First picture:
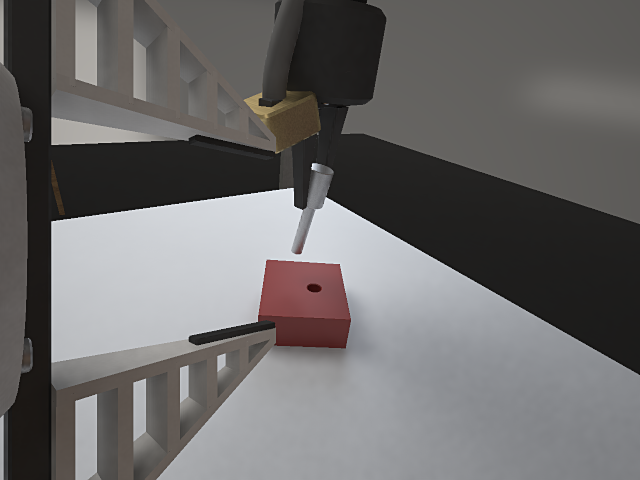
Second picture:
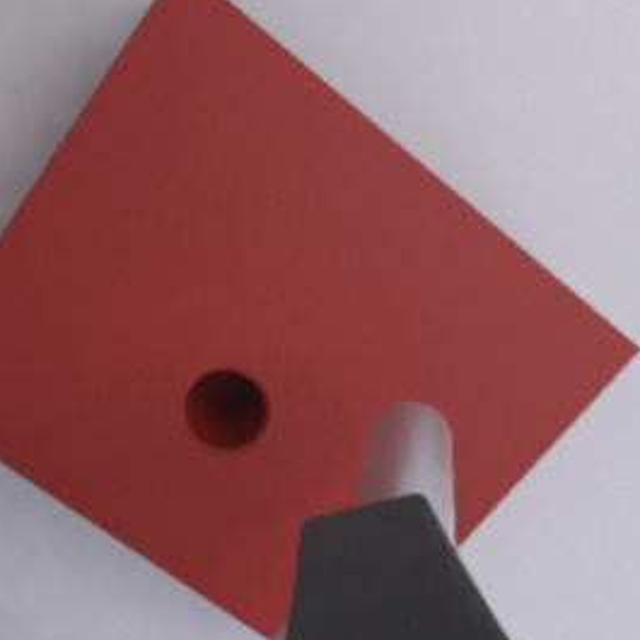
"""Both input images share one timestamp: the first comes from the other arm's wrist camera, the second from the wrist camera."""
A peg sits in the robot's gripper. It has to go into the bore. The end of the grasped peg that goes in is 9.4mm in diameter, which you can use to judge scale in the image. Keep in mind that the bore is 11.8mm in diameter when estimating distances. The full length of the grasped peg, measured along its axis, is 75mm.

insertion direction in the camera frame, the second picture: [-0.01, -0.33, 0.94]
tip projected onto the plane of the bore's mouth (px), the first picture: [294, 276]
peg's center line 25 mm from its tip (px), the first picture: [304, 226]
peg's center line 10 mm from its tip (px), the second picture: [406, 477]
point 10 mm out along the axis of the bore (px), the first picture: [315, 277]
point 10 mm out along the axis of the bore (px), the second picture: [220, 433]
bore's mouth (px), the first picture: [314, 287]
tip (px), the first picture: [296, 251]
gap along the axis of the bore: 25.3 mm
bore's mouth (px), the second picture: [224, 411]
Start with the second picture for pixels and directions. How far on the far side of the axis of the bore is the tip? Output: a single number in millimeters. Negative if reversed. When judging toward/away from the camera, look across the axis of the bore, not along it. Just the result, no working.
-1.3
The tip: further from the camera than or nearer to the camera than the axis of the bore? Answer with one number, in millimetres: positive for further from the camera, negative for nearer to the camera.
-1.3
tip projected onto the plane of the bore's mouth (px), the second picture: [384, 384]
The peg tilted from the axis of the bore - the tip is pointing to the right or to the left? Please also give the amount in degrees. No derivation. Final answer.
10.0 degrees right
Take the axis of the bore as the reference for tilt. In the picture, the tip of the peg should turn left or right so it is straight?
left
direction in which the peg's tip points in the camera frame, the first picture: [-0.28, 0.82, 0.50]
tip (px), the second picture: [409, 440]
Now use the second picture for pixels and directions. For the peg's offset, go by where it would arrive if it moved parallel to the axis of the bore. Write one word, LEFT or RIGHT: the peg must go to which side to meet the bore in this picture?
LEFT
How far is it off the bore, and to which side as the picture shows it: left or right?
22.9 mm to the right
